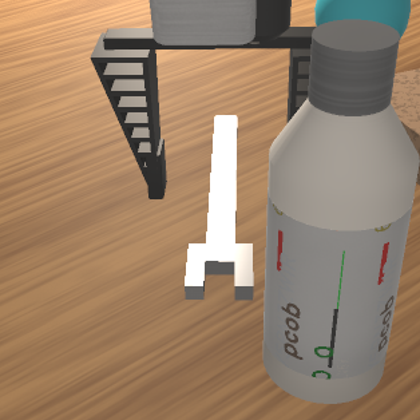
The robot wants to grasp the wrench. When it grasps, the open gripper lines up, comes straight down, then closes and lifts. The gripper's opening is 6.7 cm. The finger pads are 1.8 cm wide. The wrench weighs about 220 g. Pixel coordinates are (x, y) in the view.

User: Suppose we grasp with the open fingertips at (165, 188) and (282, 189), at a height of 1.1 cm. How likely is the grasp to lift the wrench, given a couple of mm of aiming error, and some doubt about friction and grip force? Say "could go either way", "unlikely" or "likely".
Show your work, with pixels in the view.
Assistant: Way in: clear.
Between the pads: nothing. They close 0.2 cm short of it.
Answer: unlikely
